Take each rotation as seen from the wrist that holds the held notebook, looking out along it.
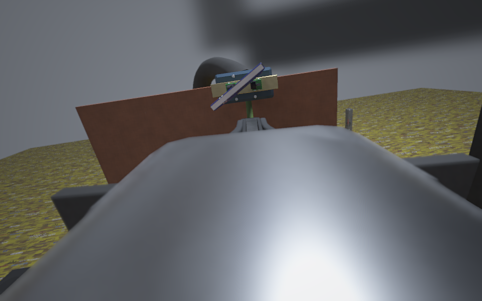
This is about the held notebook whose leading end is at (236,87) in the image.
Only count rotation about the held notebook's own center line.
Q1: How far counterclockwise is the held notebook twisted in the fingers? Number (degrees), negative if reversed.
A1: -31
